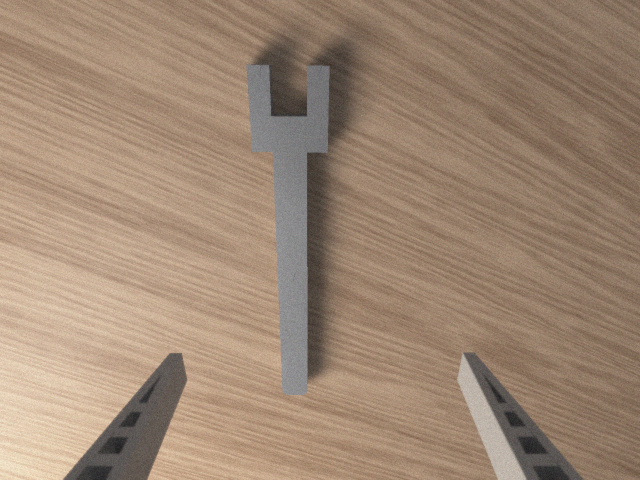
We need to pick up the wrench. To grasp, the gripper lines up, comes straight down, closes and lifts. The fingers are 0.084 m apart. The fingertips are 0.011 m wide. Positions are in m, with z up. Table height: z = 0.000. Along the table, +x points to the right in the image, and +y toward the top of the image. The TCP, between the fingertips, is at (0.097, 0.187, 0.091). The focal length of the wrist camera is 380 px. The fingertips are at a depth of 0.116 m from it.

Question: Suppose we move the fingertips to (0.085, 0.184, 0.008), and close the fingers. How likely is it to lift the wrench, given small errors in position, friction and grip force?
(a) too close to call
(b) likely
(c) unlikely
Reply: a

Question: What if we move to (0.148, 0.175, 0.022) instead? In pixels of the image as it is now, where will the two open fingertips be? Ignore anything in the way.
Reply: (339, 279) and (514, 279)

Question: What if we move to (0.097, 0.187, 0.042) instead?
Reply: (222, 281) and (421, 281)

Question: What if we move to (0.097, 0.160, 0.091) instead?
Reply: (196, 427) and (447, 426)

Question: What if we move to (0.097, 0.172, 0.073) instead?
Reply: (207, 361) and (436, 360)

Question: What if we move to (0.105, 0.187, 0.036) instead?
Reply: (245, 272) and (437, 272)

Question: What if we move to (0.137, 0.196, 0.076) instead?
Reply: (316, 311) and (570, 310)

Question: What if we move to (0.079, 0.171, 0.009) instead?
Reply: (205, 274) and (367, 274)
